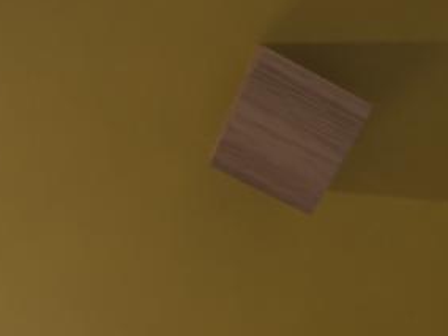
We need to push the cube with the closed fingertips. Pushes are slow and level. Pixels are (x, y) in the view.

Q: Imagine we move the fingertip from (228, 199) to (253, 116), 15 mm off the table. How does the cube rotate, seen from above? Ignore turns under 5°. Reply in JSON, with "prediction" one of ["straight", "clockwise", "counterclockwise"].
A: {"prediction": "clockwise"}
